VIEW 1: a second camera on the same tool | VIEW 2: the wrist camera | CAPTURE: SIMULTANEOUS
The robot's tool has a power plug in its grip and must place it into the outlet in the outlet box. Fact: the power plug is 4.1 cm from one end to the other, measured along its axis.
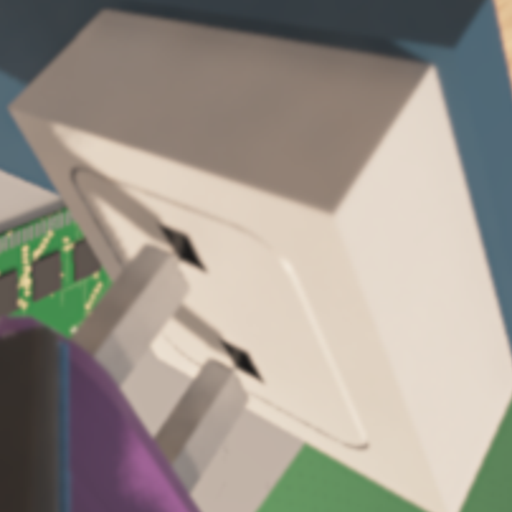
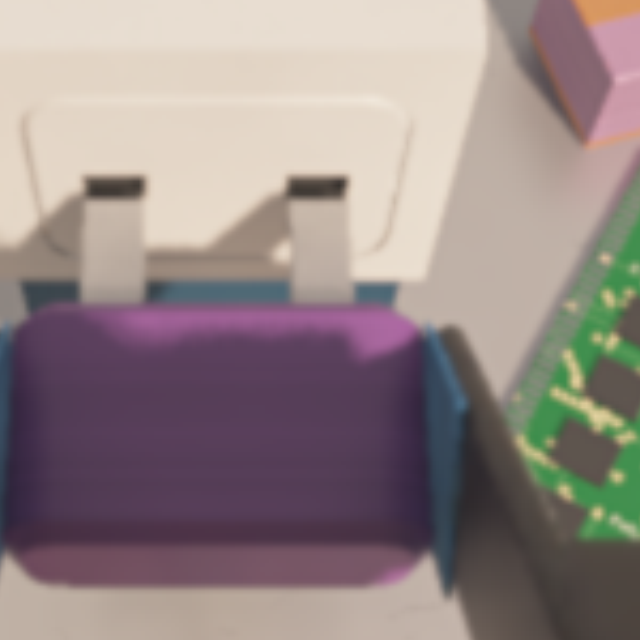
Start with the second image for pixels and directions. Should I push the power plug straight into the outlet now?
Yes. It's lined up and straight, so push it straight in.
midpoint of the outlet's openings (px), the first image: (213, 307)
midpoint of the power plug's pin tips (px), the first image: (201, 322)
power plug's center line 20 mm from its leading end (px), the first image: (98, 470)
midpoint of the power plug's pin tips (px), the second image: (217, 206)
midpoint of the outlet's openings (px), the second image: (215, 186)
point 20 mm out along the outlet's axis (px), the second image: (216, 351)
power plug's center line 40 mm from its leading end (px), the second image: (217, 558)
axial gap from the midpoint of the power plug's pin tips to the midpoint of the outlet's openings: 2 mm
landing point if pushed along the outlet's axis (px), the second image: (217, 187)
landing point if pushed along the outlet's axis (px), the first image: (212, 307)
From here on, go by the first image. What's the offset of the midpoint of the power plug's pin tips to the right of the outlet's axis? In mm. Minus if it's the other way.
0
